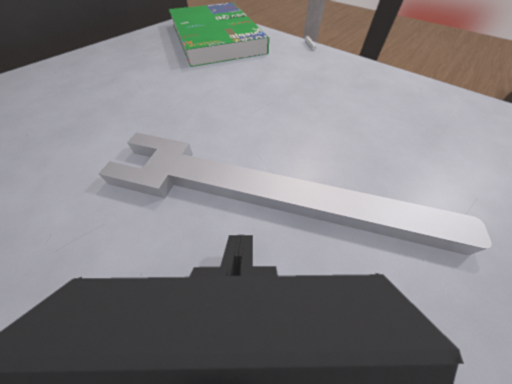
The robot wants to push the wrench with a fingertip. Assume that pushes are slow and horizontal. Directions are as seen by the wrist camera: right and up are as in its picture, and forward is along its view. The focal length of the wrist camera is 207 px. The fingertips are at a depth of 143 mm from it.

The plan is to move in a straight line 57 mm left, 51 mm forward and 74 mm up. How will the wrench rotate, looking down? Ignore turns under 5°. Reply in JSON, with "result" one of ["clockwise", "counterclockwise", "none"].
{"result": "clockwise"}

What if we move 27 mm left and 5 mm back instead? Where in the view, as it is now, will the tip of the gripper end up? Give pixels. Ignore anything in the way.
(200, 249)
